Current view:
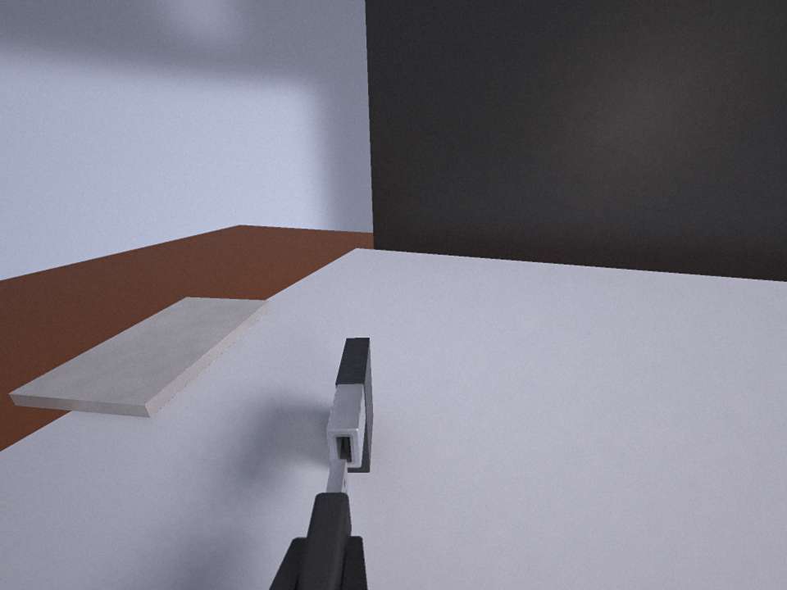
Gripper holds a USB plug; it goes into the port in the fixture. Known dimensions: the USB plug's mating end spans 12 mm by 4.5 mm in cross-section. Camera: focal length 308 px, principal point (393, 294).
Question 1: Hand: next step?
It's lined up and straight, so slide it straight in.

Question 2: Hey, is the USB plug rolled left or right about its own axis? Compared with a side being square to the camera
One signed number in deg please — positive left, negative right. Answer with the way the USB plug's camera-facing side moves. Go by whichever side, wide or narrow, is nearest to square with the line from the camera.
10
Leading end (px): (340, 472)
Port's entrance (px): (344, 449)
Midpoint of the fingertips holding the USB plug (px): (329, 543)
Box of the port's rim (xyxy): [335, 436, 352, 462]
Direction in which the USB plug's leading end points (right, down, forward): [-0.01, -0.39, 0.92]
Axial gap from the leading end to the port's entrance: 0.8 cm
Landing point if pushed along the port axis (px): (344, 449)
